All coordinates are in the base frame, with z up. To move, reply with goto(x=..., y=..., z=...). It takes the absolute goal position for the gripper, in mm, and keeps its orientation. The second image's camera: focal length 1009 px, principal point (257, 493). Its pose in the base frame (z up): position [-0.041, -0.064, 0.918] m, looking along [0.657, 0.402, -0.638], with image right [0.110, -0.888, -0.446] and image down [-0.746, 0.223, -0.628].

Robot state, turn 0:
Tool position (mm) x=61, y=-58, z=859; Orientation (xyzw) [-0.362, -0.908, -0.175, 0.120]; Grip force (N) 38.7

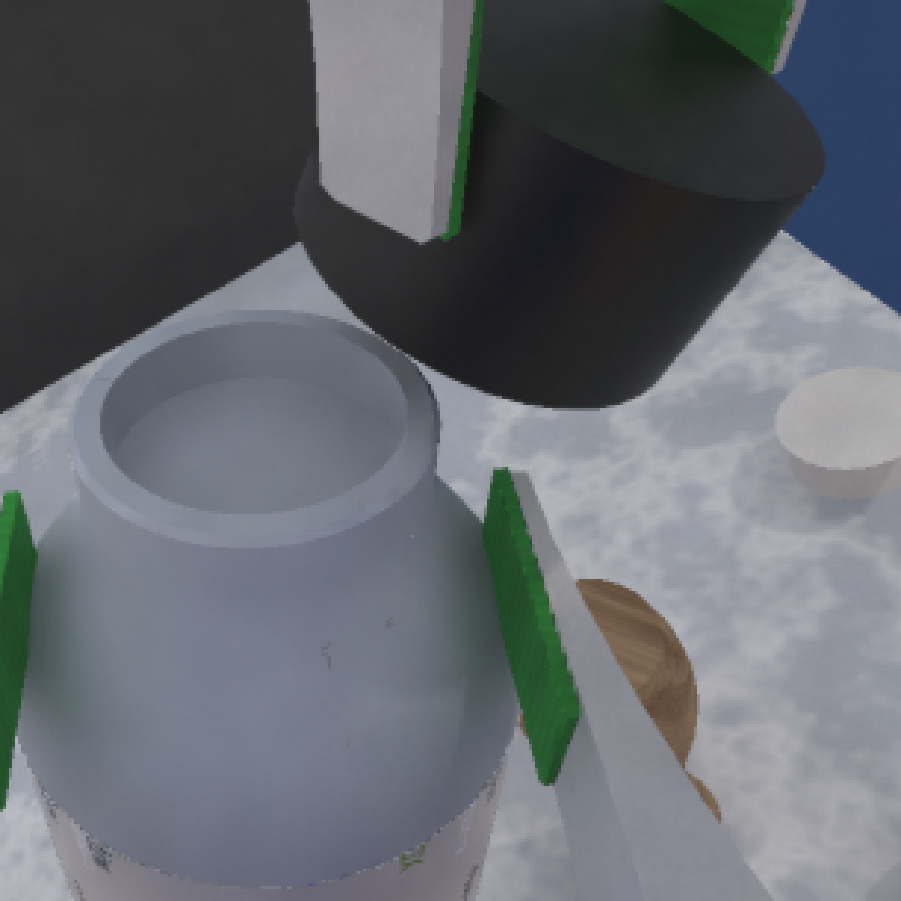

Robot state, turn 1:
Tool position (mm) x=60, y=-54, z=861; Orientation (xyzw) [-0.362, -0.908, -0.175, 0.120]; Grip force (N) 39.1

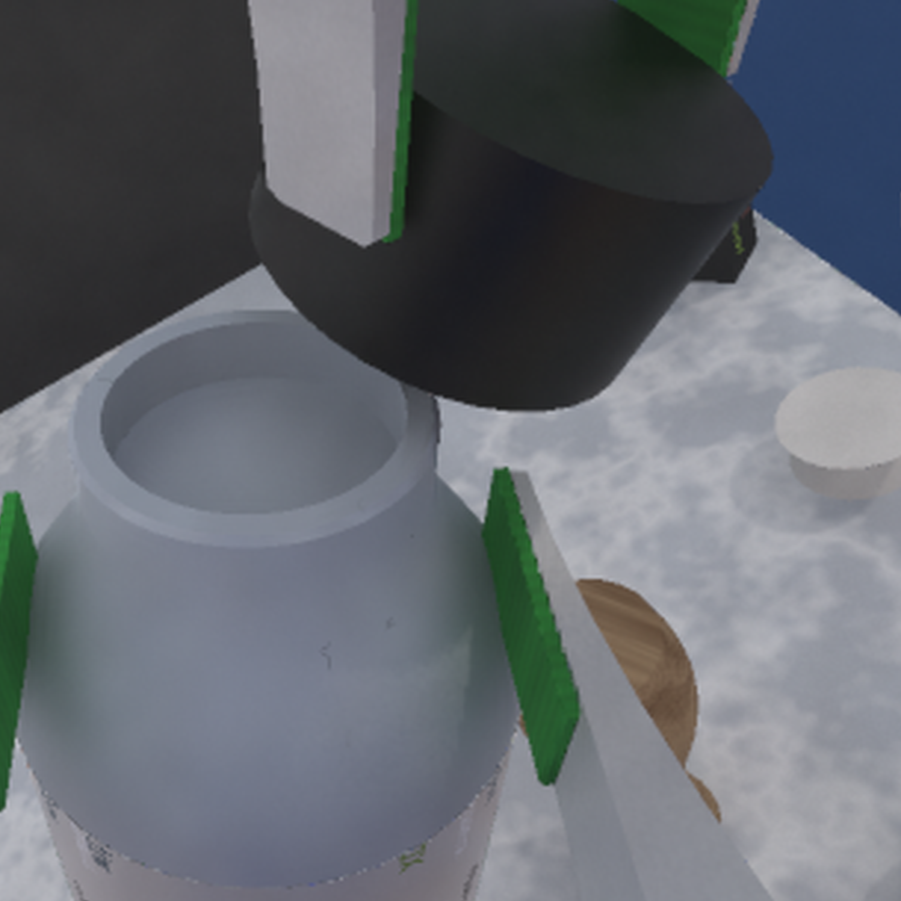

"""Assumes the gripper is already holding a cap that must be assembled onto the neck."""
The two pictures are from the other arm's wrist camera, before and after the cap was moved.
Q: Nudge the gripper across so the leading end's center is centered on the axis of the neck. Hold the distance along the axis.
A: goto(x=42, y=-36, z=871)

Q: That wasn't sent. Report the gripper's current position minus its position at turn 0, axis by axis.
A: x=-1, y=4, z=2
